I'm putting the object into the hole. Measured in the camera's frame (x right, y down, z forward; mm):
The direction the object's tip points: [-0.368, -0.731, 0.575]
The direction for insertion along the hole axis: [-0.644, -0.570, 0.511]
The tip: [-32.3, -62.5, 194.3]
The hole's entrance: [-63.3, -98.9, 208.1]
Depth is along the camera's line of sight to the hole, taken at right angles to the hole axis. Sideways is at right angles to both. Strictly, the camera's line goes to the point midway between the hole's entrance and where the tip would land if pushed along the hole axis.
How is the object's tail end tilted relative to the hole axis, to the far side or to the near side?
near side

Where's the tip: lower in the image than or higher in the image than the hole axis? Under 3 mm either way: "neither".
lower

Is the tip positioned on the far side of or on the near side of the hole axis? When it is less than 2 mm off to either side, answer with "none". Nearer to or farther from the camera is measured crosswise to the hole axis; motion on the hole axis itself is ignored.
far side

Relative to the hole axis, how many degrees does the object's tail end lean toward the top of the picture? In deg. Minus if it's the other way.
-16
